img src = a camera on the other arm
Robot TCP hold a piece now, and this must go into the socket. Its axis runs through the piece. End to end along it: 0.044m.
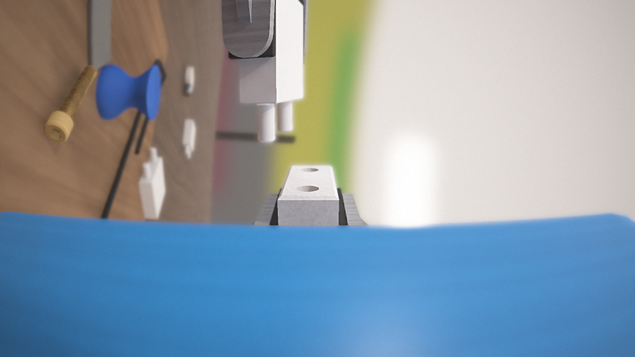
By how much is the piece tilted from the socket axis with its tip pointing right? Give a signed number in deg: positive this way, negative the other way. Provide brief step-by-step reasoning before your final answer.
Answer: Tip at (276, 136)
20 mm back along its center line: (275, 69)
If it were straight, that would be at (276, 70)
The difference has a component of 0.2 px left
At about 3.37 px/mm, that's 0.2 / 3.37 = 0.1 mm
Its back end leans asin(0.1 / 20) = 0° that way
Final answer: 0
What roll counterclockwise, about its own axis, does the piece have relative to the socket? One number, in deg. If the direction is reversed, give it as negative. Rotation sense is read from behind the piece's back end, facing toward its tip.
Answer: -9
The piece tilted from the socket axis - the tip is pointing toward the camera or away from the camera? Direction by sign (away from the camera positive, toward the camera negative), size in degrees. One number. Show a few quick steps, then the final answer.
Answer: If it were straight, the piece would be seen about 83° from end-on
It's seen about 82° from end-on
Its back end leans 83 - 82 = 1° toward the camera, so its tip points away from the camera
Final answer: 1
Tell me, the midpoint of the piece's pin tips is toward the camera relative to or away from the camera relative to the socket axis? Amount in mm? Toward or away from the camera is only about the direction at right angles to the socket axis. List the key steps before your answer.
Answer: Tip at (276, 136), socket at (308, 178)
Gap along the axis ≈ 10.2 mm
Pushed straight in, it lands at (277, 168)
Its miss has a component of 9.8 px away from the camera
Scale that way ≈ 0.78 px/mm
Offset = 9.8 / 0.78 = 12.6 mm
Final answer: away, 12.6 mm
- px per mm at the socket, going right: 3.7
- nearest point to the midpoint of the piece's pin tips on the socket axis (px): (308, 141)
